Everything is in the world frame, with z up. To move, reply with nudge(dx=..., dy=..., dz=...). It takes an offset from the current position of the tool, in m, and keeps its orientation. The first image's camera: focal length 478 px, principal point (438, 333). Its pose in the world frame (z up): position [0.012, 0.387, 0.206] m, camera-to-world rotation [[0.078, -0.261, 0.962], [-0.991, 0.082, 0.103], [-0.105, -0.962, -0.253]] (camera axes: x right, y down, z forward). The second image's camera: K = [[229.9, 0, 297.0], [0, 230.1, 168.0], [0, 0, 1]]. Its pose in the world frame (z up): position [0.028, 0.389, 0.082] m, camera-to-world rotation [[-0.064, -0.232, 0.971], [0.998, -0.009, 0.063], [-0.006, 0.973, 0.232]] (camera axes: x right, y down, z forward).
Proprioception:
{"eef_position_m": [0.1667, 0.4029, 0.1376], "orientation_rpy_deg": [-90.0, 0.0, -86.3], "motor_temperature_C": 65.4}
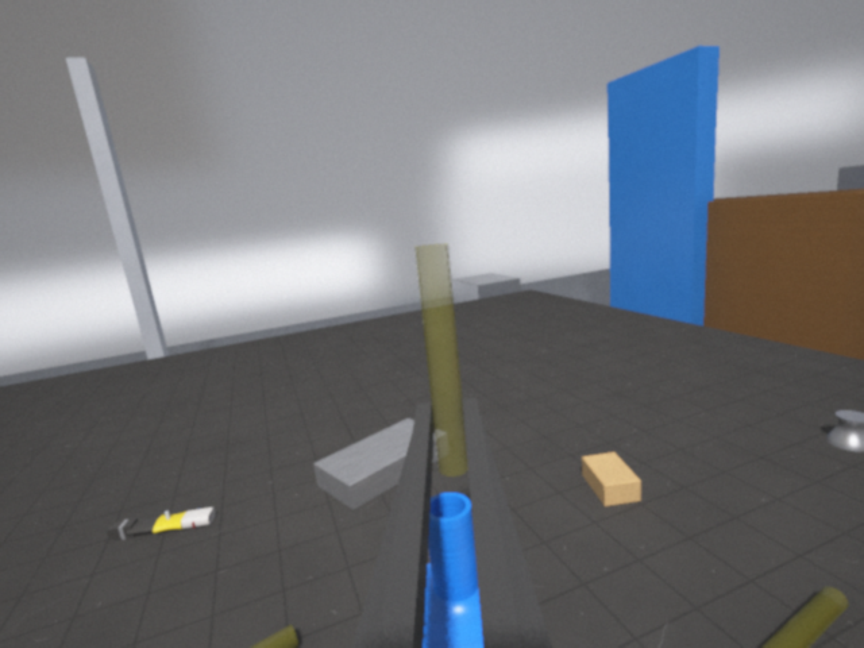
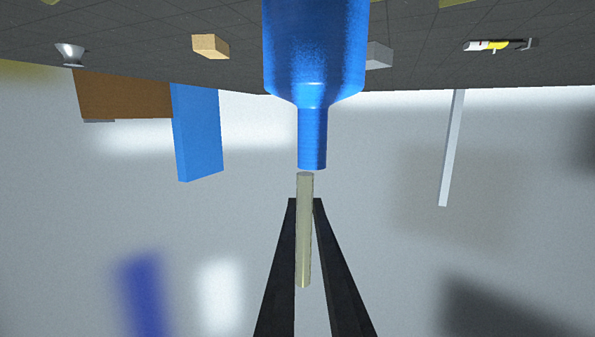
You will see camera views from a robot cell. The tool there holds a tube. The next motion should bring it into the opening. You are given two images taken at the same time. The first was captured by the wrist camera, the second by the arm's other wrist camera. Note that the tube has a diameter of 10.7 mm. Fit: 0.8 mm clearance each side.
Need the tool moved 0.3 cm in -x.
nudge(dx=-0.0030, dy=0.0000, dz=0.0000)
